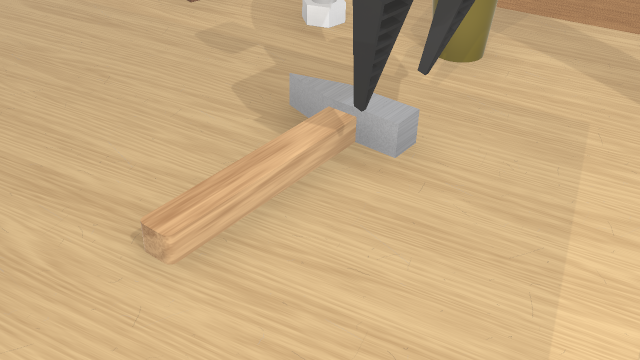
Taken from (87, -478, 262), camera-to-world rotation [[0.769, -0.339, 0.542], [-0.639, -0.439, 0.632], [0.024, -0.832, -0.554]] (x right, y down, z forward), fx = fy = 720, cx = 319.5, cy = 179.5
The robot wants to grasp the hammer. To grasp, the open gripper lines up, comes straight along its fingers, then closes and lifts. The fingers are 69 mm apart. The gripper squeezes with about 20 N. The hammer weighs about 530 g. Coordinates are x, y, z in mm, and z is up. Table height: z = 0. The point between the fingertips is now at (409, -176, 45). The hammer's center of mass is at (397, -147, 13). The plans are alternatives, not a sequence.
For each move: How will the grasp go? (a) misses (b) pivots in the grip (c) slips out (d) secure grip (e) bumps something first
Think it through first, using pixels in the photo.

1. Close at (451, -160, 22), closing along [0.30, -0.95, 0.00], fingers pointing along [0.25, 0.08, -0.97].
Open fingertips: (374, 82) and (459, 106)
Their height above the table: 22 mm
Way in: clear.
Between the pads: nothing. They close 18 mm to the side of it.
Answer: a

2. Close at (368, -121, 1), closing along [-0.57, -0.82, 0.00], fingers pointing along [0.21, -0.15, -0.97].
Open fingertips: (291, 109) and (296, 157)
Their height above the table: 1 mm
Way in: a finger hits the hammer at (283, 133).
Answer: e

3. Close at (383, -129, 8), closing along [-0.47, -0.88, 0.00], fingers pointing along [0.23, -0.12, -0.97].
Open fingertips: (309, 99) and (328, 145)
Their height above the table: 8 mm
Way in: a finger hits the hammer at (297, 77).
Answer: e
